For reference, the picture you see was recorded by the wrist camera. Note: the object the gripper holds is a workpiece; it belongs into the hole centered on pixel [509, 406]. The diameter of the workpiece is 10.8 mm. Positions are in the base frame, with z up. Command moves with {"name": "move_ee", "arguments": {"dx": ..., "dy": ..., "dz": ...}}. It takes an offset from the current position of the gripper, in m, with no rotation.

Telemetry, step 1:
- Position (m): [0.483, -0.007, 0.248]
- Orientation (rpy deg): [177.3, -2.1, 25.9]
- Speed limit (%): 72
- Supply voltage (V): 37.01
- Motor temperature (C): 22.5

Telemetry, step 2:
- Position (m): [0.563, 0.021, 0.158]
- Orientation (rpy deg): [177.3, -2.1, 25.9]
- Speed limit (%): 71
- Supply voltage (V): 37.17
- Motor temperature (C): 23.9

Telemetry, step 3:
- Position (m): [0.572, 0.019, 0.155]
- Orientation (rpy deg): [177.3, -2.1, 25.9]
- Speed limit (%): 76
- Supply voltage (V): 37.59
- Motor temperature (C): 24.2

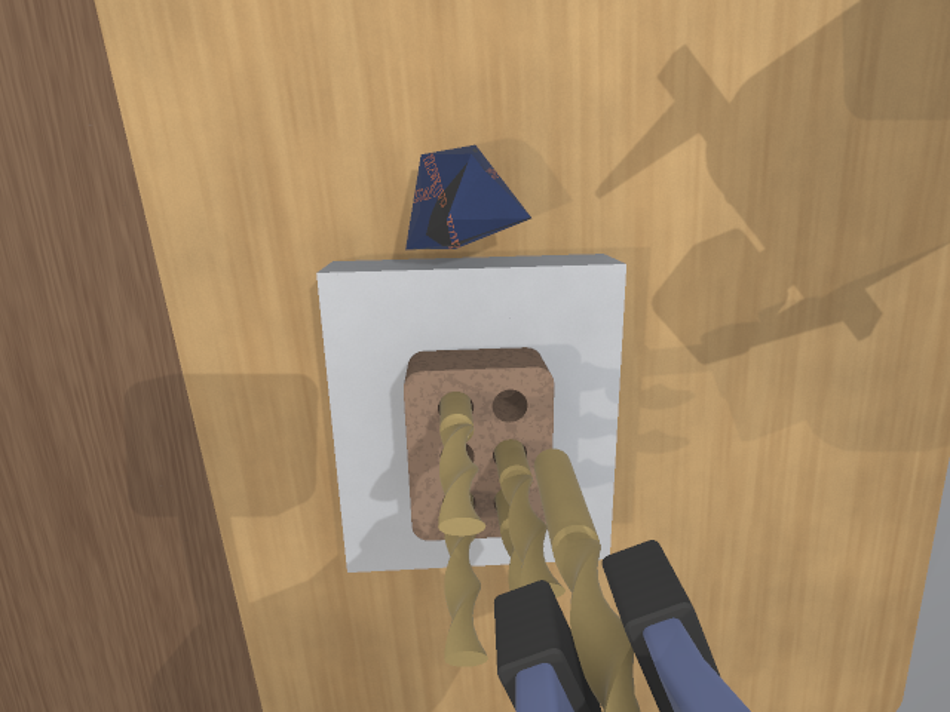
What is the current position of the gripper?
[0.572, 0.019, 0.155]
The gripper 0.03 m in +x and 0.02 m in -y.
{"name": "move_ee", "arguments": {"dx": 0.030, "dy": -0.020, "dz": 0.000}}
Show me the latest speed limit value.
76%
